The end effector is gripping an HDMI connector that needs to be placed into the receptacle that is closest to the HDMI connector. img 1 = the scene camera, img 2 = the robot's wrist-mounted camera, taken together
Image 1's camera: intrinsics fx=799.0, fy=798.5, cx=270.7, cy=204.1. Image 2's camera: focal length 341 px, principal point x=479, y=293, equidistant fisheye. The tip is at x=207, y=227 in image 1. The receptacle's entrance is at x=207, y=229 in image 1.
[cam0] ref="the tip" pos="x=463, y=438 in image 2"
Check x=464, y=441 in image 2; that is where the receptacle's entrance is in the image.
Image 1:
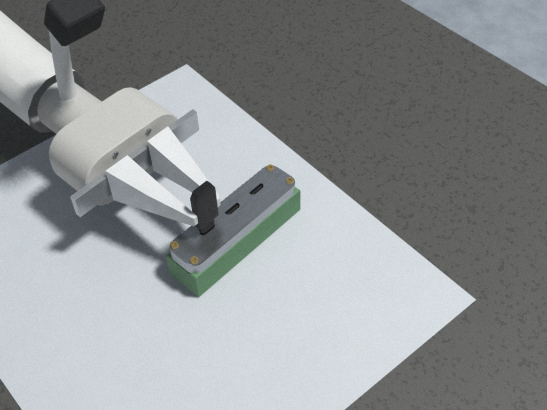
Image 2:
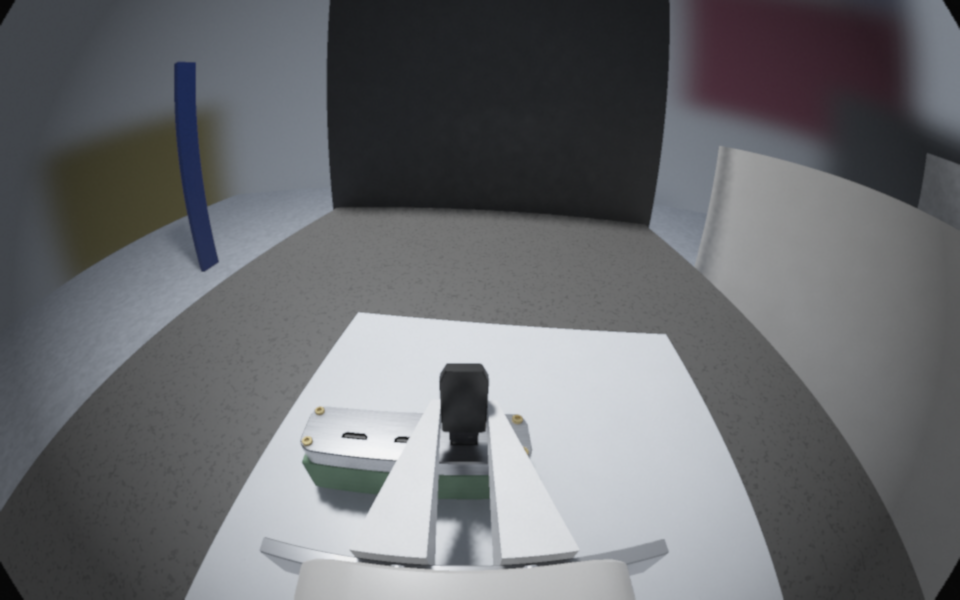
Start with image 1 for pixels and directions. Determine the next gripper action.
It's lined up and straight, so push it straight in.
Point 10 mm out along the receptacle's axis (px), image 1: x=206, y=221
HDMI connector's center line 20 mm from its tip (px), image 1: x=205, y=211
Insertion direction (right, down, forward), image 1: [0.03, 0.65, 0.76]
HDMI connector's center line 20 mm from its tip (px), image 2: x=463, y=412
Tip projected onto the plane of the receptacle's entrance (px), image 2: x=463, y=441
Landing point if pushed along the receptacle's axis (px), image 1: x=208, y=229
